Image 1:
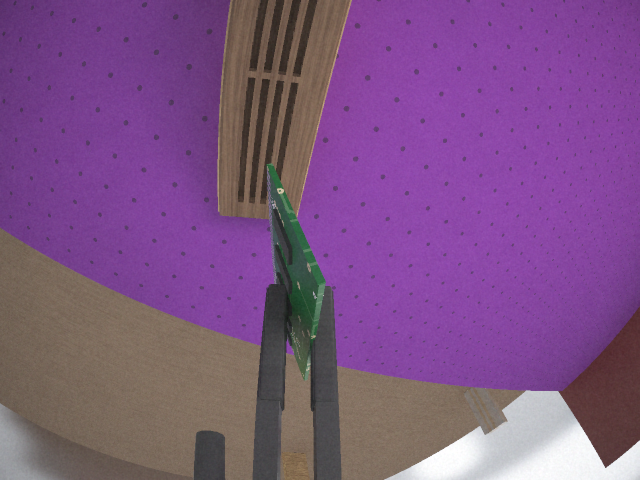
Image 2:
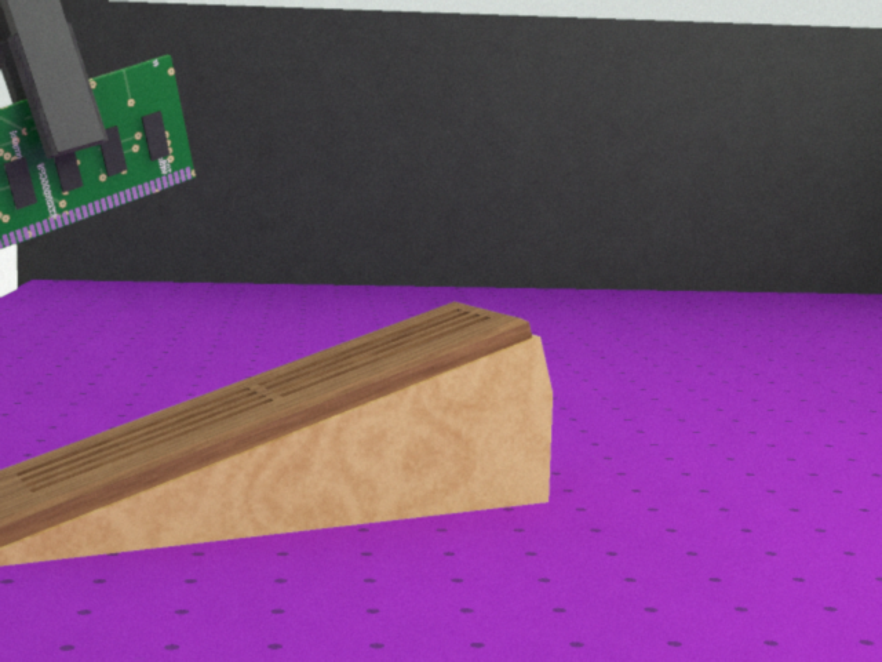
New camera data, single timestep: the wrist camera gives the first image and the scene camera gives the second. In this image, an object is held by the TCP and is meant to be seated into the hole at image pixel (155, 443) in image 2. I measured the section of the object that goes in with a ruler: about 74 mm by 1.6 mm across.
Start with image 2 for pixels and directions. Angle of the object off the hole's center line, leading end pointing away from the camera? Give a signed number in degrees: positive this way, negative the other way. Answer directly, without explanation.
15
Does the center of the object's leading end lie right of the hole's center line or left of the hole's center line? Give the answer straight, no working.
left
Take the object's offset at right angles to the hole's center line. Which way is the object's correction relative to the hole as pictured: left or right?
Right
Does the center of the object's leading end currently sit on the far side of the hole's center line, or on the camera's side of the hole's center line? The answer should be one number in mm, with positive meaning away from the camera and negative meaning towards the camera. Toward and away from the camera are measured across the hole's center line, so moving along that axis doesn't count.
3.4
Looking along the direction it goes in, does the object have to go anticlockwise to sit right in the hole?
No
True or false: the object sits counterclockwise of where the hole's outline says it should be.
True.
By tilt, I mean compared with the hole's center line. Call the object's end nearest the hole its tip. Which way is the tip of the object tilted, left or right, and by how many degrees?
Left, 3 degrees
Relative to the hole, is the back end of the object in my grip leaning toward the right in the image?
Yes
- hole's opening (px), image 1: (282, 150)
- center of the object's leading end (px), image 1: (273, 251)
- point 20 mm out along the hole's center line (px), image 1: (282, 171)
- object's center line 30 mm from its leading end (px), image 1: (301, 327)
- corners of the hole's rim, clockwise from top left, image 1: (291, 82), (298, 83), (276, 205), (270, 204)
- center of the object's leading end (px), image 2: (82, 219)
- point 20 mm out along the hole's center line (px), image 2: (136, 381)
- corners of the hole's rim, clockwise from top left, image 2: (29, 489), (269, 398), (274, 400), (32, 492)
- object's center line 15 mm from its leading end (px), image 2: (69, 170)
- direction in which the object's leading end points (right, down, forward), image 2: [0.10, 0.87, 0.49]
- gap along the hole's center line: 69.3 mm
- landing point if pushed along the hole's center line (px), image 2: (151, 441)
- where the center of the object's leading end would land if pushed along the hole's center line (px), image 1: (275, 150)
